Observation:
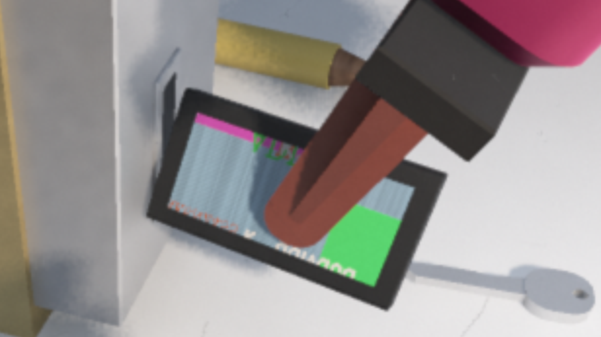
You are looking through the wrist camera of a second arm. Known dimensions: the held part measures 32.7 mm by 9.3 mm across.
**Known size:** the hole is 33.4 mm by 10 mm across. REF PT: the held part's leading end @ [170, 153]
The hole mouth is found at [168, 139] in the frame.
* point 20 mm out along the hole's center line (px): [245, 154]
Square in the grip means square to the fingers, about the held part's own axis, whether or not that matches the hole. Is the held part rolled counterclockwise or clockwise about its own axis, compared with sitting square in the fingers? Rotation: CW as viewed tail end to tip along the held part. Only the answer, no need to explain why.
clockwise
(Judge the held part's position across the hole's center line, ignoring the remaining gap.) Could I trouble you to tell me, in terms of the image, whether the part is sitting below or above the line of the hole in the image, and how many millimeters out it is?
Below, 3.3 mm
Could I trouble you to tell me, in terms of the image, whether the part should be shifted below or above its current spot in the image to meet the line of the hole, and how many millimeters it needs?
Above, 3.3 mm
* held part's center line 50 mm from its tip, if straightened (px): [374, 194]
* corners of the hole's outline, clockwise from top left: [176, 69], [172, 182], [160, 203], [162, 89]
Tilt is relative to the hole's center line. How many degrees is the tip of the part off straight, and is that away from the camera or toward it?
5°, away from the camera
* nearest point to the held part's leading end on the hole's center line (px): [178, 141]
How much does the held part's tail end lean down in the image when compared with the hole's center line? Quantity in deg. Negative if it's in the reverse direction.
+8
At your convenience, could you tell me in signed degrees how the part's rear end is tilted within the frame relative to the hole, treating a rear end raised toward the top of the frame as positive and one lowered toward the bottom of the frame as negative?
-8°
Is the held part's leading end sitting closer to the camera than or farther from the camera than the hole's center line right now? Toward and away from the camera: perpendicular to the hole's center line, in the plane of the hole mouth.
closer
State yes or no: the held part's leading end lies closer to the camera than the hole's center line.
yes
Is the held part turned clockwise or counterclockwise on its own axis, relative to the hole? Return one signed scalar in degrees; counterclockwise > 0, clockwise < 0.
-30
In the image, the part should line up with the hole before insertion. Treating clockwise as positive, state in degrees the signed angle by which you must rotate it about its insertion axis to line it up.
-30°
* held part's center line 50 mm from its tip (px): [363, 223]
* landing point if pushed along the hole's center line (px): [160, 151]
